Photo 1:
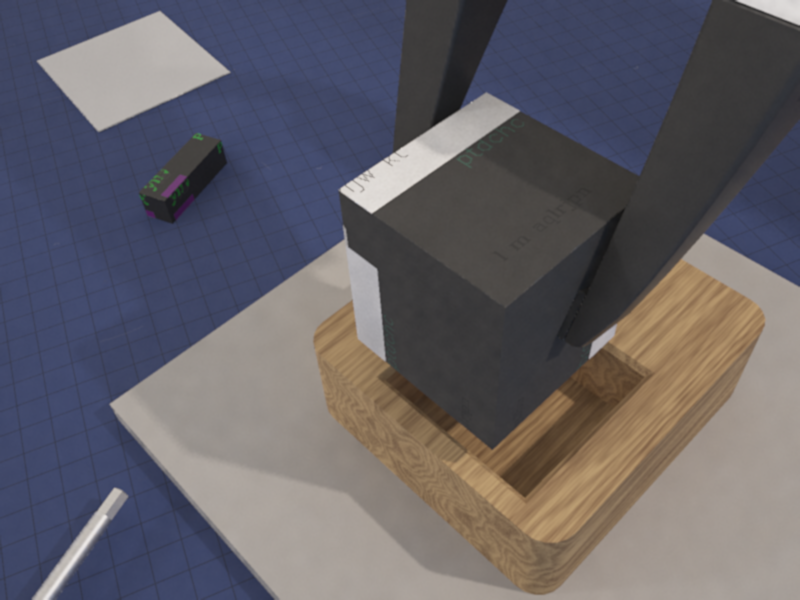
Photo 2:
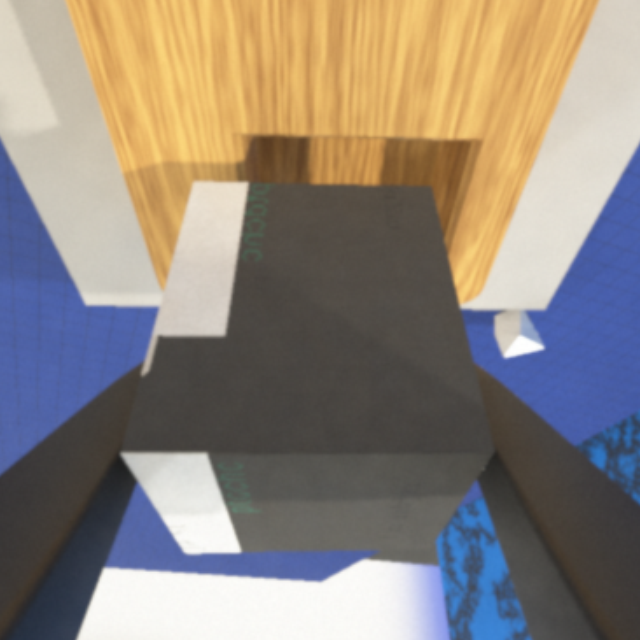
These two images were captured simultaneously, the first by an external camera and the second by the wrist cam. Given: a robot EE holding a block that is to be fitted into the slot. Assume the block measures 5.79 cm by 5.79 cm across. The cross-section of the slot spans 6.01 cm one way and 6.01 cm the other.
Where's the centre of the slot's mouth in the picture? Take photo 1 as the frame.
(514, 375)
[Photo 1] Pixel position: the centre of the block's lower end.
(485, 337)
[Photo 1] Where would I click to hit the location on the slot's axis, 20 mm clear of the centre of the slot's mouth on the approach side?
(518, 338)
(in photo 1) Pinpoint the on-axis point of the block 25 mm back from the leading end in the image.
(488, 286)
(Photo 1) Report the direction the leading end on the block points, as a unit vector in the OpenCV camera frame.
[0.04, 0.65, 0.76]
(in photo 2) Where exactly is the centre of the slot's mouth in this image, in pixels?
(350, 226)
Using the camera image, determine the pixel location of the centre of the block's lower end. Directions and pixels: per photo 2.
(312, 262)
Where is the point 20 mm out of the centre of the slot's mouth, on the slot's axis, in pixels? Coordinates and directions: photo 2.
(353, 278)
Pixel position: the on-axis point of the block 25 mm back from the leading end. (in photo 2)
(311, 337)
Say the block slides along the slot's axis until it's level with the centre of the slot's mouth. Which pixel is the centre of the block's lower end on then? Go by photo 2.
(313, 231)
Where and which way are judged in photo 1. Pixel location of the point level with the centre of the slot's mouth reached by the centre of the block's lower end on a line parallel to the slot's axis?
(483, 360)
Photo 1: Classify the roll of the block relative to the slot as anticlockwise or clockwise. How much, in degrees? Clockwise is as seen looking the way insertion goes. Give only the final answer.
0.0°
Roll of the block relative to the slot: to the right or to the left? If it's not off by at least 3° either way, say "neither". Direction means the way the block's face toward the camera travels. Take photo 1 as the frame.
neither
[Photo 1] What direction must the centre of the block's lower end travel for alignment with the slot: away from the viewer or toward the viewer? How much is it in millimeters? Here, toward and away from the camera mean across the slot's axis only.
4.9 mm toward
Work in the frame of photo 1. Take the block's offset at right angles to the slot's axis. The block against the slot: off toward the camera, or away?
away
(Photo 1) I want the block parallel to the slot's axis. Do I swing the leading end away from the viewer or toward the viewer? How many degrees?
0.2° away
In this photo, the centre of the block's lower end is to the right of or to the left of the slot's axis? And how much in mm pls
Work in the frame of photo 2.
11.3 mm left
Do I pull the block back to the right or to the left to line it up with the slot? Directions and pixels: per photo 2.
right
